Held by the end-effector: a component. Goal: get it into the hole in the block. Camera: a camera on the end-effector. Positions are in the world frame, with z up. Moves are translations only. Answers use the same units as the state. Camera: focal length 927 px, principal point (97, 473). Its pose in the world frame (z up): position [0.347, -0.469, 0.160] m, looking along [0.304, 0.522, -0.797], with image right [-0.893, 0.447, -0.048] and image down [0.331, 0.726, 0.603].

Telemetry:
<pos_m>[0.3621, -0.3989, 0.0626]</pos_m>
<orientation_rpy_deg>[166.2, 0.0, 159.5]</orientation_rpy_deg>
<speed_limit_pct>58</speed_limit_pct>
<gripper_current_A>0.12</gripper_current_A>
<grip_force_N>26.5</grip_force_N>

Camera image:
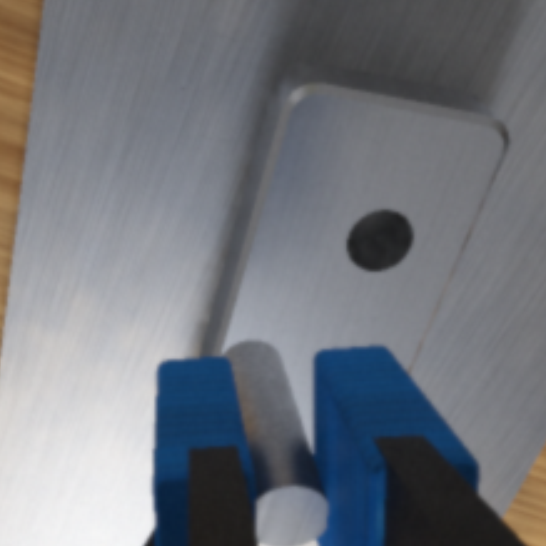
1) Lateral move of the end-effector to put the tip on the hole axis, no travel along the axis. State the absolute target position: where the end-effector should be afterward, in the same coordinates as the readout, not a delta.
[0.3385, -0.3984, 0.0626]
